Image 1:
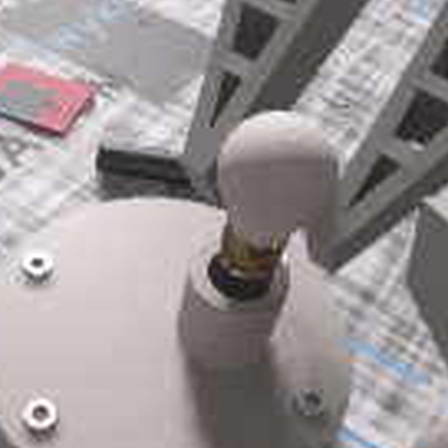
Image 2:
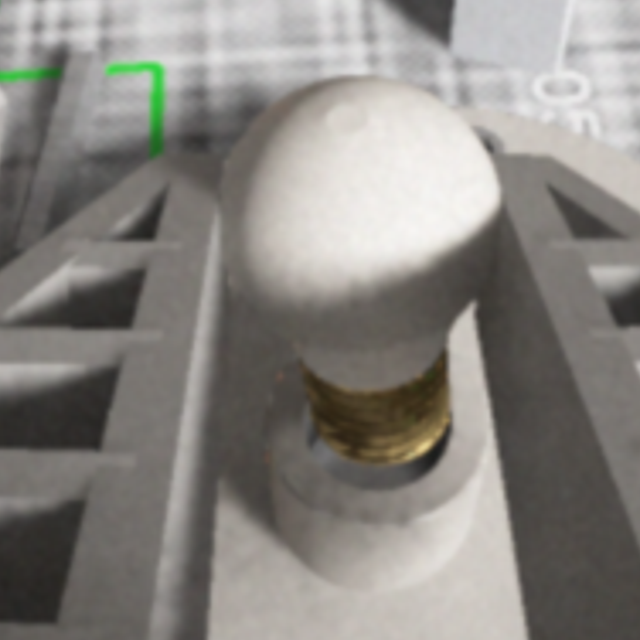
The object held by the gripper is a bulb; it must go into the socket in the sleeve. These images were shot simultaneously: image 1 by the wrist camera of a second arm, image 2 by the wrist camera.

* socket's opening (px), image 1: (240, 273)
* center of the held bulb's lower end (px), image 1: (249, 252)
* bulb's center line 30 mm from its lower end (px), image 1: (285, 151)
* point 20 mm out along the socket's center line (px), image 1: (262, 201)
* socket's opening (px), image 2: (378, 421)
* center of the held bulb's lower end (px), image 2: (380, 407)
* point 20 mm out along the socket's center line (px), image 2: (385, 313)
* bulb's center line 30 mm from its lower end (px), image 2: (352, 164)
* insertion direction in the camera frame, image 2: [0.02, 0.56, 0.83]
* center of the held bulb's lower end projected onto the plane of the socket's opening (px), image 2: (378, 432)
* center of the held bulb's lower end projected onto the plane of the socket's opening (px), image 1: (243, 270)
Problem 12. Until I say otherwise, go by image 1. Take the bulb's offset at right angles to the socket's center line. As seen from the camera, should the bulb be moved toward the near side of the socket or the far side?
near
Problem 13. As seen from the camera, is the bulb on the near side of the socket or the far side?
far
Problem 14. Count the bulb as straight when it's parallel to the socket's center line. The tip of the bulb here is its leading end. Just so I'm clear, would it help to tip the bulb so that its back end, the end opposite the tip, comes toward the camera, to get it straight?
No
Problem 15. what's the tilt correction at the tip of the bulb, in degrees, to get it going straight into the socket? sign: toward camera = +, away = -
+9°
